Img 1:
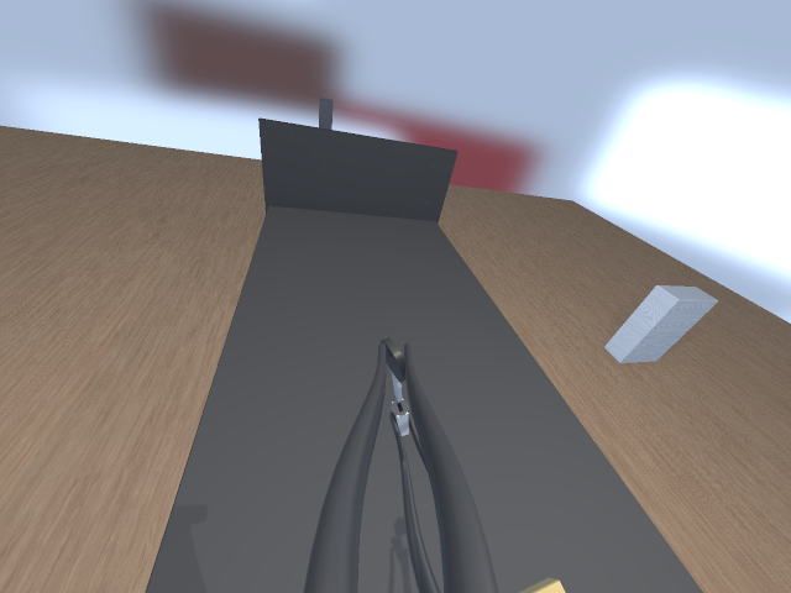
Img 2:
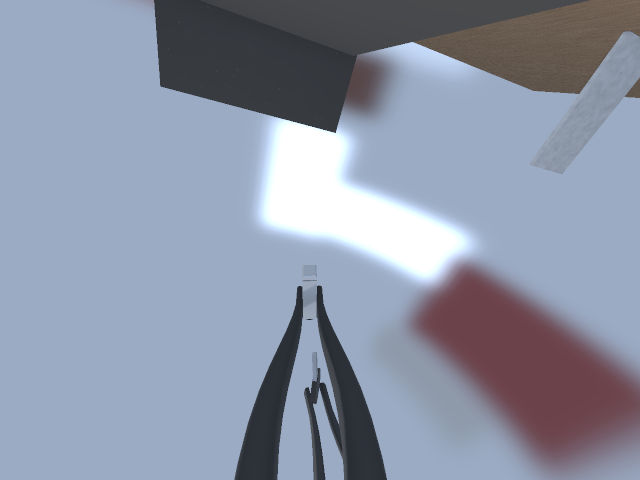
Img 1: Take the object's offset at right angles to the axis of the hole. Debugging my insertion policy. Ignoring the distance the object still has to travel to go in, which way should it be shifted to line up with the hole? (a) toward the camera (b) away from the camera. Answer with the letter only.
b
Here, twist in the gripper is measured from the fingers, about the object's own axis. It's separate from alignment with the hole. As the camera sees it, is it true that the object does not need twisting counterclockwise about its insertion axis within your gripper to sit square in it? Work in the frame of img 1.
Yes
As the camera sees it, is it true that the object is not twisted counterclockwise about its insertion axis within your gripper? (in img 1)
No
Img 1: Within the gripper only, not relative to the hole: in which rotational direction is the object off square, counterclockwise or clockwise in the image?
Counterclockwise
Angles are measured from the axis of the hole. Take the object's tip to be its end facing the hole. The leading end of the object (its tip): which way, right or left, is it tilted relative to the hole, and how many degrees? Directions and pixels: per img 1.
Right, 2°
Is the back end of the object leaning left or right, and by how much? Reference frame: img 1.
Left, 2°
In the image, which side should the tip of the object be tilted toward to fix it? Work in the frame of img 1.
Left
